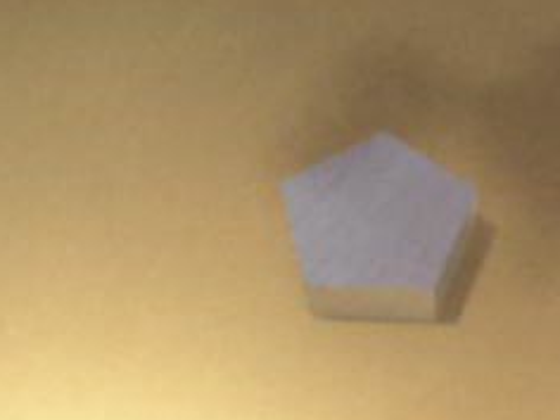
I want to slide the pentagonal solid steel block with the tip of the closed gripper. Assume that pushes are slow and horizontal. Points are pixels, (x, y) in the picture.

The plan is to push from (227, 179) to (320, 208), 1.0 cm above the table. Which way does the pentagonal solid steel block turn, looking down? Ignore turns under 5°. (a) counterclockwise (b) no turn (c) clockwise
b
